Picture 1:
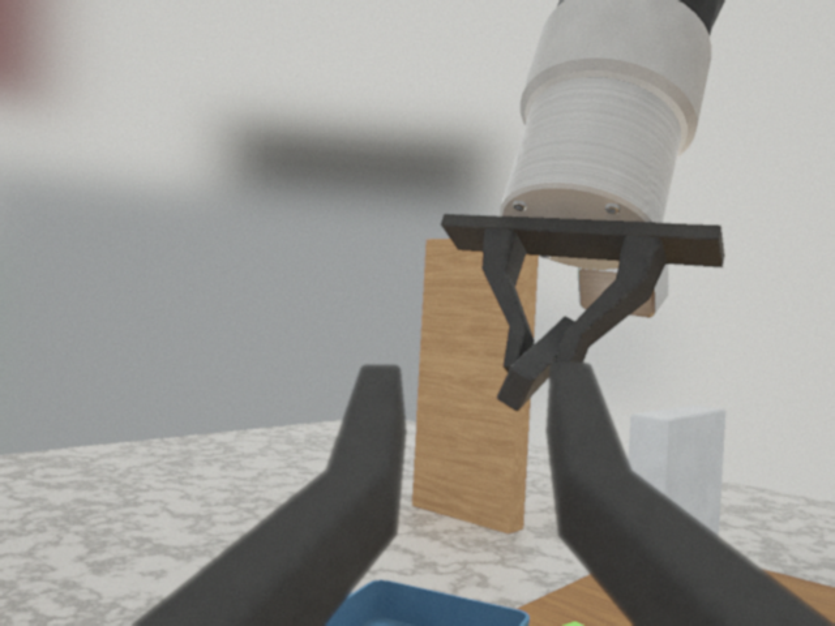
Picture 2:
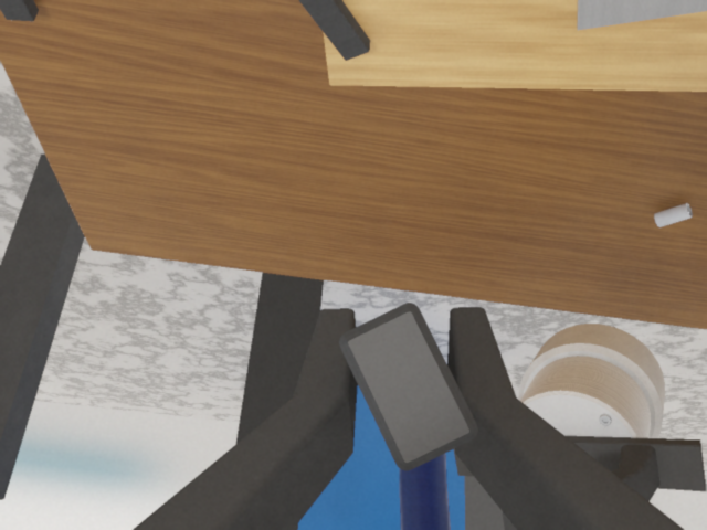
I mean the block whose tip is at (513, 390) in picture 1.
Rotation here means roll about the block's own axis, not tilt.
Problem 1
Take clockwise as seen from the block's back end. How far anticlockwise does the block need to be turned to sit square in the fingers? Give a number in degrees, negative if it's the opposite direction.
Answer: -25

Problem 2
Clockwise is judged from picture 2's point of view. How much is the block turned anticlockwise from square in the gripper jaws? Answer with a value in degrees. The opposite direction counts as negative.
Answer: +25
